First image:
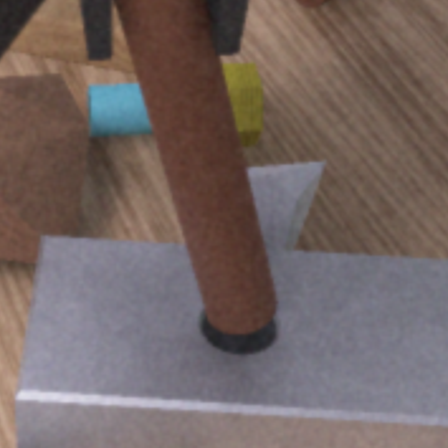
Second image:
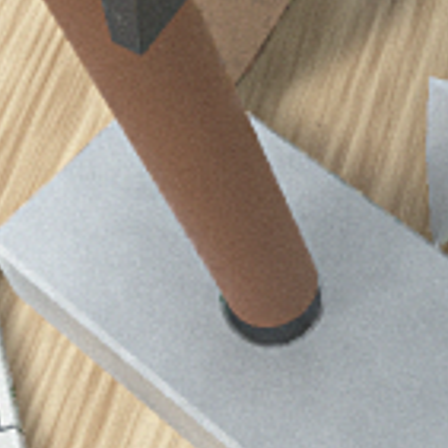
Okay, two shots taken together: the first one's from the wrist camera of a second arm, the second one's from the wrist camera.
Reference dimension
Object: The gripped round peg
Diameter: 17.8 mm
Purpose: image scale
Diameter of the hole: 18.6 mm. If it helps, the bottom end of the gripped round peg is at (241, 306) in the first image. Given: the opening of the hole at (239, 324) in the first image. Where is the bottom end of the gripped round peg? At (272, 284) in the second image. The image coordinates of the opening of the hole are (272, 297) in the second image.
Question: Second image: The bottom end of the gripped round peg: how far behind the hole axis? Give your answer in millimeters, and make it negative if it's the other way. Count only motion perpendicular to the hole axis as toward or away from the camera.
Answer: +0.1
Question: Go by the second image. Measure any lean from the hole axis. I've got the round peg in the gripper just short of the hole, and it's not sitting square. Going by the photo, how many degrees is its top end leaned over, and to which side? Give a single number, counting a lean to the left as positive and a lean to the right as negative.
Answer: 13°
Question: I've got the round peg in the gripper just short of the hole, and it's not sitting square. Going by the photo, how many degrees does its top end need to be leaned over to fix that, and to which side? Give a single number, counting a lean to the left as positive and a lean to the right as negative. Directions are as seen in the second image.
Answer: -13°
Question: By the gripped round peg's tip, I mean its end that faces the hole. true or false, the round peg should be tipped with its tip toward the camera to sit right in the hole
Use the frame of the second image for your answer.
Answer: false
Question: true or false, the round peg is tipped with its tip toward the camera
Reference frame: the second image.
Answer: true
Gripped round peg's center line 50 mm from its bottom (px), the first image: (202, 157)
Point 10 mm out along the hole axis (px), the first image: (243, 295)
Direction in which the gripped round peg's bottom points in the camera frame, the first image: [0.23, 0.71, 0.66]
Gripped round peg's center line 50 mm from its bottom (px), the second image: (188, 126)
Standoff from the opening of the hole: 6.3 mm
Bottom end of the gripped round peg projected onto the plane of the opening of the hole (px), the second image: (273, 297)
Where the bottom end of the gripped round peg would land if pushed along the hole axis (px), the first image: (239, 324)
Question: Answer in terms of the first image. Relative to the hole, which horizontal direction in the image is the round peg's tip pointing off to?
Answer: Right
